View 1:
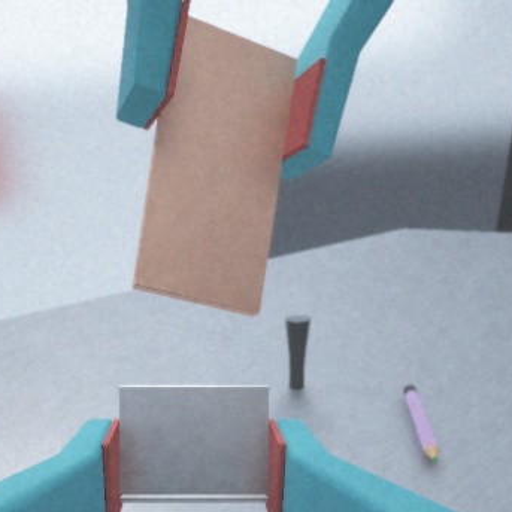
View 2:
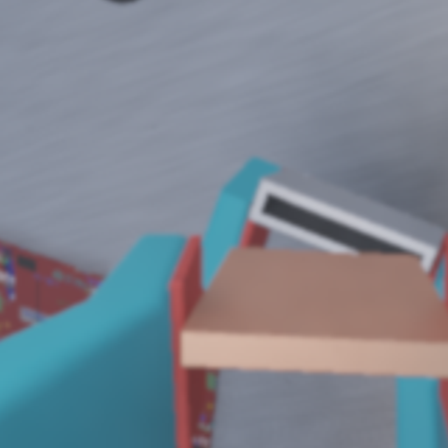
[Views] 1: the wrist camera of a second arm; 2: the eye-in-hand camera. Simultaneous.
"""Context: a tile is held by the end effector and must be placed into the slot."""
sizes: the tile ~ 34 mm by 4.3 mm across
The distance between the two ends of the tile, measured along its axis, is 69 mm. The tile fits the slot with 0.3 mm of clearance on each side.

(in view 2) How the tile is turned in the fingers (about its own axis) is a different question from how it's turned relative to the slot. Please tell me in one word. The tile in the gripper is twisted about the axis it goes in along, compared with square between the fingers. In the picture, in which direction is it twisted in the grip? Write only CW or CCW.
CW

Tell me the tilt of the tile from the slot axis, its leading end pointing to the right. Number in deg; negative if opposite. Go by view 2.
-9

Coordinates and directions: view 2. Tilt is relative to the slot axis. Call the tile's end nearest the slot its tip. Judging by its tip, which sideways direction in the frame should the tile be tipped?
Right

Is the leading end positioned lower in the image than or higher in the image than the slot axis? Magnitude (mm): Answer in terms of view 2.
2.5 mm lower

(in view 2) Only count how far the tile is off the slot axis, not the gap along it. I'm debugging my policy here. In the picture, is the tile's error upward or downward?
Downward

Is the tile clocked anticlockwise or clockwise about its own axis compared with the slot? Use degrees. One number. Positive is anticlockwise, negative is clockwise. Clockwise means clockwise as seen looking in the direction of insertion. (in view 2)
+18
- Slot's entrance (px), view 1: (194, 386)
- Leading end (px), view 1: (197, 301)
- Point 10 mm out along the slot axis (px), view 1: (194, 348)
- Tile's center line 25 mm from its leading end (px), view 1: (211, 207)
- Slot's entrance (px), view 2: (341, 233)
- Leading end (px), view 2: (324, 262)
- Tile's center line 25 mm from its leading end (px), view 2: (324, 287)
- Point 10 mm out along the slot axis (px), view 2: (334, 240)
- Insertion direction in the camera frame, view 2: [0.15, -0.20, 0.97]
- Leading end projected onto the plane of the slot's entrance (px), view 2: (341, 246)
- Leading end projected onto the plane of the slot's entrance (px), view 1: (196, 385)

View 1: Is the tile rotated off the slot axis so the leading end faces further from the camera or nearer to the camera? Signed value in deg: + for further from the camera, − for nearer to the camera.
-3

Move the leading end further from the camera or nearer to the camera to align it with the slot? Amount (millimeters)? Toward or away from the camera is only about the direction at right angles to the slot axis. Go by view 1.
2.4 mm further

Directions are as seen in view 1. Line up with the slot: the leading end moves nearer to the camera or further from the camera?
Further
